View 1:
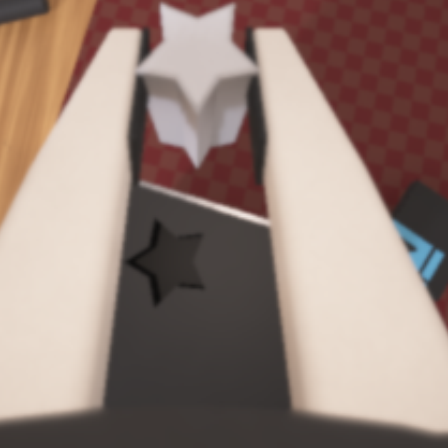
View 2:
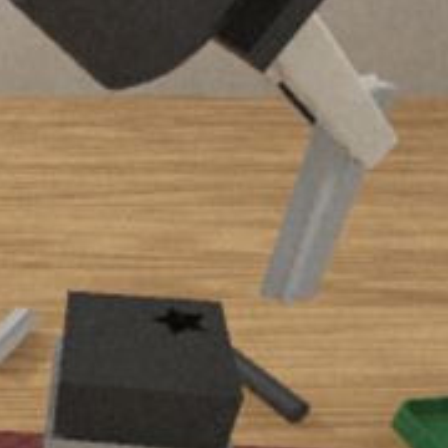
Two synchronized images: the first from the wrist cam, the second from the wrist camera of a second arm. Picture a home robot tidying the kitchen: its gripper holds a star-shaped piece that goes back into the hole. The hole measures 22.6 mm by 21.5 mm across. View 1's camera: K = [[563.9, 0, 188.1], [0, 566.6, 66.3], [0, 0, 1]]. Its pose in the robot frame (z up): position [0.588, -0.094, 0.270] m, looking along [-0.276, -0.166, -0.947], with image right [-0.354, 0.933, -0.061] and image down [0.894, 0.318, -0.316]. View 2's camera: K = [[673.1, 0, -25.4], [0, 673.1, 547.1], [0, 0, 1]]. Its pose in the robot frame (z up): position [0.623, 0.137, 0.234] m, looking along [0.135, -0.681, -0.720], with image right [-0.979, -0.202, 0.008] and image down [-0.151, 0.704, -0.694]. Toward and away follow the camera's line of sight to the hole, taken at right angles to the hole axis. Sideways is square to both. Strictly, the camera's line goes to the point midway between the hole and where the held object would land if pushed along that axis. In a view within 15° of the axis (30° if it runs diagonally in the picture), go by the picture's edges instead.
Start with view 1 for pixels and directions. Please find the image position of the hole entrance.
(168, 261)
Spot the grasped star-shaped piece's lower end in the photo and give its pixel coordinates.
(197, 130)
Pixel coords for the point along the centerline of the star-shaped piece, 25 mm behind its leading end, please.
(197, 108)
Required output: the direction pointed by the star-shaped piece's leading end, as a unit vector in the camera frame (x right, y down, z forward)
[0.01, 0.30, 0.95]
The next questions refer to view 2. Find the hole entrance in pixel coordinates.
(181, 321)
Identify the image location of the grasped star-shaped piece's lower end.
(284, 293)
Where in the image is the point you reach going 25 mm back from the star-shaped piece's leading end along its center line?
(310, 221)
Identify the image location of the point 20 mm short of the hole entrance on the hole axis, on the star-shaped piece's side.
(194, 267)
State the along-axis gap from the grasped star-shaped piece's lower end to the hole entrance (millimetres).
12 mm
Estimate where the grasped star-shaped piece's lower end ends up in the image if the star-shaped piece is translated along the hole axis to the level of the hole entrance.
(272, 326)
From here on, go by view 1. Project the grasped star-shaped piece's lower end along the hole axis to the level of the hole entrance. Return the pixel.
(199, 139)
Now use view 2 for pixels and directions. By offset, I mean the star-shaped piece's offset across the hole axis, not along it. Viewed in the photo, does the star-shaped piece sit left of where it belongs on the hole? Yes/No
No
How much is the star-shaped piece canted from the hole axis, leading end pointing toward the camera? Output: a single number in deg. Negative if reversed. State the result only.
-3
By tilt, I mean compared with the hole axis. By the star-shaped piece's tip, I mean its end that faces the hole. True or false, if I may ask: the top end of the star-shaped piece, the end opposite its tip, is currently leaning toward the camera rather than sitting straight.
True
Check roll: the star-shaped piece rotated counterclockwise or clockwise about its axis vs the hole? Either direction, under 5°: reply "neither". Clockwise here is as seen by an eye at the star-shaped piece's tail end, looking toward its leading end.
Counterclockwise
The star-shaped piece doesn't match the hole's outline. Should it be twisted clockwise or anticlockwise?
clockwise
